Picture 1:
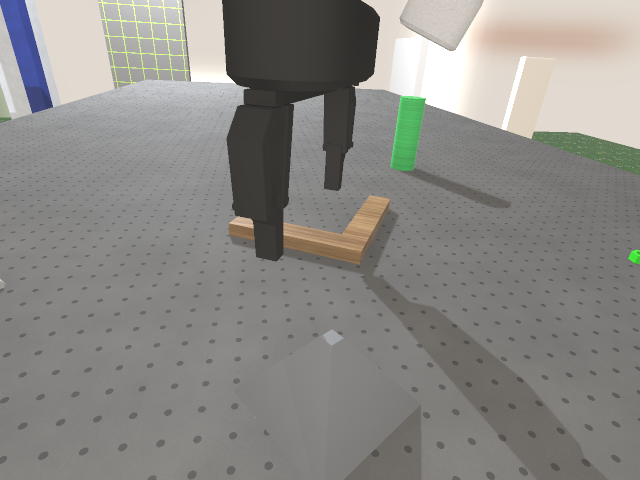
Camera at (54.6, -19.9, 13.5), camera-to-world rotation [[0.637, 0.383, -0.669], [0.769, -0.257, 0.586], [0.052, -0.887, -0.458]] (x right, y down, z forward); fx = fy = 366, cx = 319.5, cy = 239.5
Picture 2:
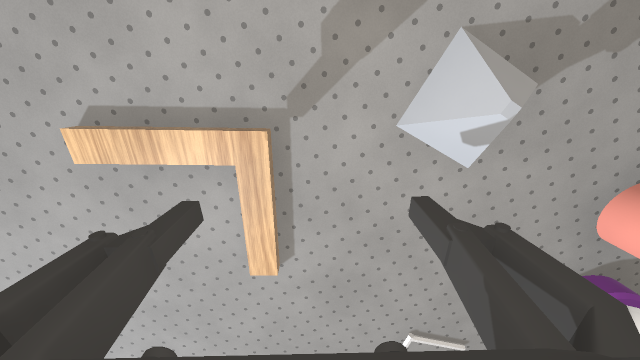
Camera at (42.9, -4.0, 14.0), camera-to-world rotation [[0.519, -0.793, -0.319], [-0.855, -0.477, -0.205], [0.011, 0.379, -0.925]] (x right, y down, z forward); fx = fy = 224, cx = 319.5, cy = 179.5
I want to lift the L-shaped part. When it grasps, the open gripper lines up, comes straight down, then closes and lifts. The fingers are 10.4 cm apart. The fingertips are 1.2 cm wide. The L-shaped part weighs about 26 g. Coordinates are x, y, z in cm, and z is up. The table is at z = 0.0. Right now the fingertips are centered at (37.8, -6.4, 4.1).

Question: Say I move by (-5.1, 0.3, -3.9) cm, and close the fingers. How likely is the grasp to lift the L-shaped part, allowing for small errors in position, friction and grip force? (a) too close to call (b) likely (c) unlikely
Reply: b
